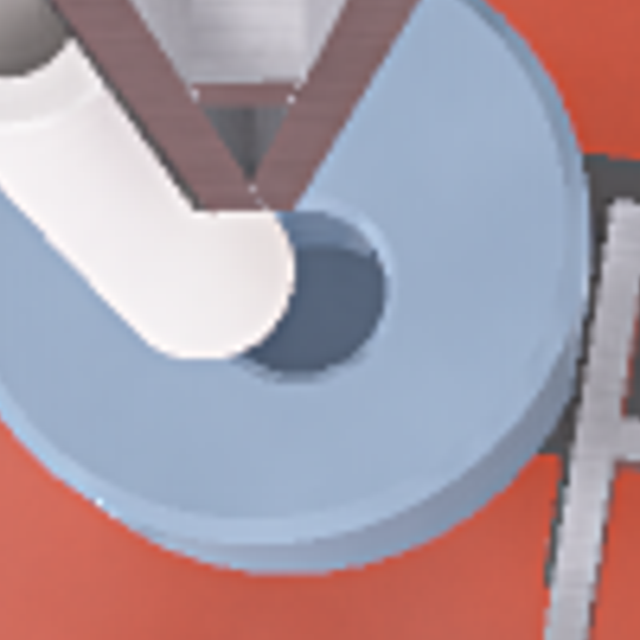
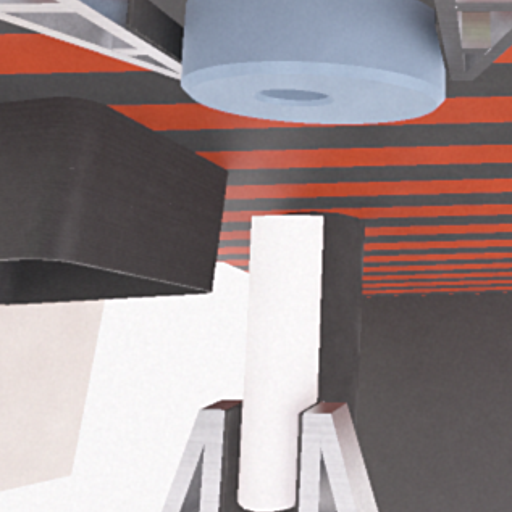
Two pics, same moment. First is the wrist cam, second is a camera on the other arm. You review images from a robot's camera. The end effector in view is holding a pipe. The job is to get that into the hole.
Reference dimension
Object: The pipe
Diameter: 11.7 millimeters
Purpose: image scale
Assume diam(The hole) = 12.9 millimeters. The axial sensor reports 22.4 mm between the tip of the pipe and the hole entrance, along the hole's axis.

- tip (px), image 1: (204, 273)
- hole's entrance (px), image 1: (299, 288)
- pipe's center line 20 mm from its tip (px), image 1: (134, 179)
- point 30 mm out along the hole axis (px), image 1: (220, 162)
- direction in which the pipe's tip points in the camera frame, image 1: [0.00, 0.20, 0.98]
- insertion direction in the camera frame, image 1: [0.00, 0.20, 0.98]
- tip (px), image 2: (288, 216)
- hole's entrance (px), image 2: (294, 98)
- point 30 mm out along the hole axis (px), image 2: (287, 259)
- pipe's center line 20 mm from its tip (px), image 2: (283, 335)
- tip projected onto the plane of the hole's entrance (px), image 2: (293, 91)
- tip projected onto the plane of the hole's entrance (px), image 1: (266, 354)
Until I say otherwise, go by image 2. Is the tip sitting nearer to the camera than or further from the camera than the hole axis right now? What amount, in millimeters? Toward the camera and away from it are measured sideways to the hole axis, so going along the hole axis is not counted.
5.6 mm nearer
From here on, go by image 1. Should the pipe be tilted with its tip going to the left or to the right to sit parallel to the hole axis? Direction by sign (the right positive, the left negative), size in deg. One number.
0
